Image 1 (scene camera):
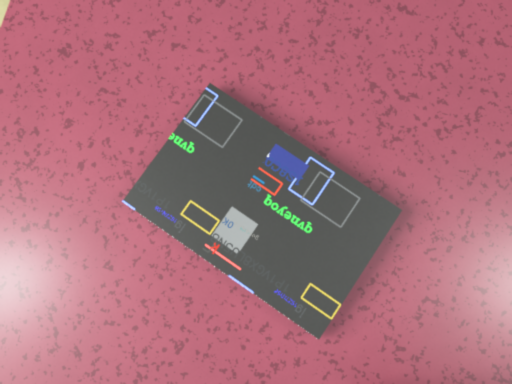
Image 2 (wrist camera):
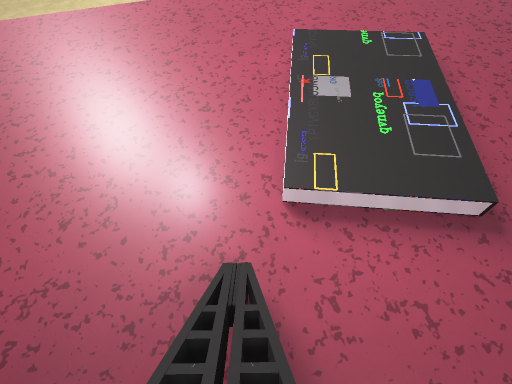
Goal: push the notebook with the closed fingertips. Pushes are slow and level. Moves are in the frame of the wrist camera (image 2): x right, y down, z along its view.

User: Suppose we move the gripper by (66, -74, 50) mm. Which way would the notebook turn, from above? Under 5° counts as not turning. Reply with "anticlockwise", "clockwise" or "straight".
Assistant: straight

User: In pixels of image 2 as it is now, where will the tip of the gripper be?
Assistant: (356, 119)
